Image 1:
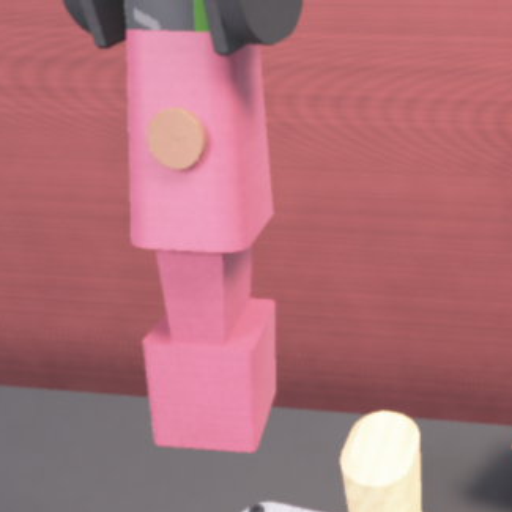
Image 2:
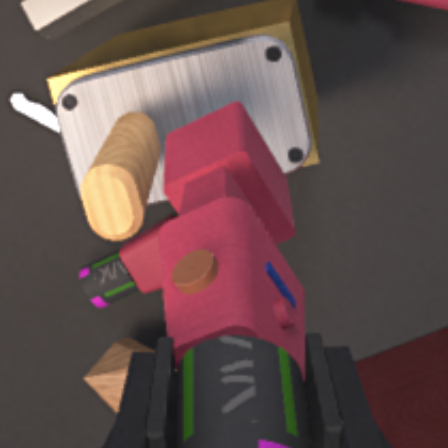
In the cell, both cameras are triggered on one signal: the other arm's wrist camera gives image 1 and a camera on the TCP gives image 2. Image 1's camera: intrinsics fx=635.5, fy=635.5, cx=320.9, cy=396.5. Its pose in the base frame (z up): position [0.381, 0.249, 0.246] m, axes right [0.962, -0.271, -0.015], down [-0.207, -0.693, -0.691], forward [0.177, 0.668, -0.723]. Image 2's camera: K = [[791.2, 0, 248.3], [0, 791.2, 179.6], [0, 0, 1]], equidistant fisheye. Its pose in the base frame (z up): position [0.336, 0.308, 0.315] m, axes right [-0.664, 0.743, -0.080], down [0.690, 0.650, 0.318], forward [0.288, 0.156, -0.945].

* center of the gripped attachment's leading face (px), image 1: (219, 415)
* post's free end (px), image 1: (379, 439)
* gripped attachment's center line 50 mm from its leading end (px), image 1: (202, 109)
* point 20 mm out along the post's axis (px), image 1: (371, 353)
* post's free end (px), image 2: (110, 205)
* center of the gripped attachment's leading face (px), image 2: (227, 158)
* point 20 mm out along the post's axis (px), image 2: (97, 239)
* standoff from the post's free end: 5.9 mm
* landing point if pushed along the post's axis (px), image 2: (227, 150)
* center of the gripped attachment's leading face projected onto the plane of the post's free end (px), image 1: (227, 438)

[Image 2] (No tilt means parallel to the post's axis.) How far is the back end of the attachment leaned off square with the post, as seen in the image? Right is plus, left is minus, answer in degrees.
5°

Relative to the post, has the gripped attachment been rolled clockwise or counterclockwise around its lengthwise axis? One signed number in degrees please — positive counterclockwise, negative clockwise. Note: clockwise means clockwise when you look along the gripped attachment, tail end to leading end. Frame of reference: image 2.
15

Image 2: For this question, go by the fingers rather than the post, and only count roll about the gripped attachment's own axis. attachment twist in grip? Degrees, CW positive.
-27°

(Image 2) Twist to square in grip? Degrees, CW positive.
+27°

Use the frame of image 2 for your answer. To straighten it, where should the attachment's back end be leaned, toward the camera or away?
It should be leaned toward the camera.

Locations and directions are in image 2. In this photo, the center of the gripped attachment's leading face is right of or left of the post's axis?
right

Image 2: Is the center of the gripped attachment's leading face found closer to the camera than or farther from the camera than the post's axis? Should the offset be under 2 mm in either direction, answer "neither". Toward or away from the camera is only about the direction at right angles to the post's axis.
closer

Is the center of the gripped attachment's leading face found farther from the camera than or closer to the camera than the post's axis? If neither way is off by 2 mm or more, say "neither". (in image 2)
closer
